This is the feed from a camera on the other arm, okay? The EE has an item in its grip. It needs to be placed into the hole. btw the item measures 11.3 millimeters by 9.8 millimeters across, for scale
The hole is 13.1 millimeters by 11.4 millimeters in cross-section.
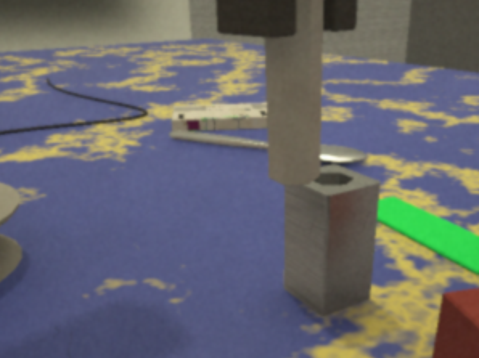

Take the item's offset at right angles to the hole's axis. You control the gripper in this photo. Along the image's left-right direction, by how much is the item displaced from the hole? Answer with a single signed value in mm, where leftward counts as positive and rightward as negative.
+9.2 mm

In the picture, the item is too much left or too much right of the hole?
Too much left

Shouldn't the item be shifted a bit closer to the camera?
No

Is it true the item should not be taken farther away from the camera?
No
